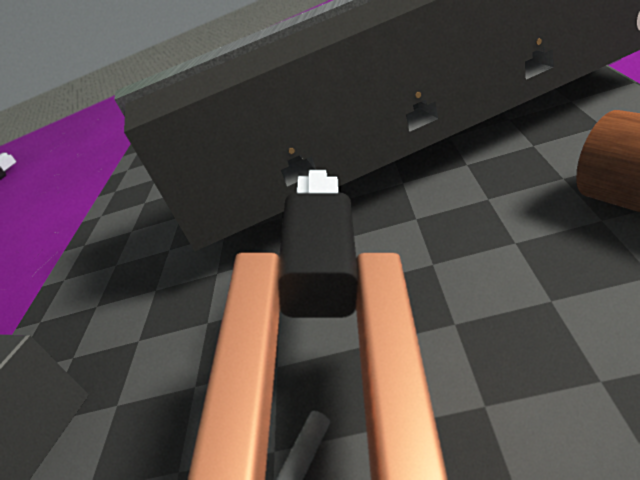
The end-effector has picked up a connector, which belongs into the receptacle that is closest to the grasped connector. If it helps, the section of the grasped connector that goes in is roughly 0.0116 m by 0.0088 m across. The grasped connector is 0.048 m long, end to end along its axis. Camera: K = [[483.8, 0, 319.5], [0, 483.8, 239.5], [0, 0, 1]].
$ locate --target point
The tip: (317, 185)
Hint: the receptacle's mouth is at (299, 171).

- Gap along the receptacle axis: 24 mm
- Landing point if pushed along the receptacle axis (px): (296, 157)
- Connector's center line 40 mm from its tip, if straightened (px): (368, 254)
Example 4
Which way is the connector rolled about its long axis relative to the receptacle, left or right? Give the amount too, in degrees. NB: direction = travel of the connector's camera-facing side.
Right, 17 degrees
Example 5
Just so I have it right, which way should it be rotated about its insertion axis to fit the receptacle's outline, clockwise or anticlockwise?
Anticlockwise
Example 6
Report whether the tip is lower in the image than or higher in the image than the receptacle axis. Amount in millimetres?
Higher, 5 mm
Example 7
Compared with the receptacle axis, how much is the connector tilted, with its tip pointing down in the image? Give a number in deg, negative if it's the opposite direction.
-6
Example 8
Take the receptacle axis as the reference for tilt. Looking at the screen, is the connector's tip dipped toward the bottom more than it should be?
No
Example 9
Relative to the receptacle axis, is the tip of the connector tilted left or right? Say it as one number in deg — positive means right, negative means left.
18
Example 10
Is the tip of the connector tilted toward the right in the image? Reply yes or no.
yes
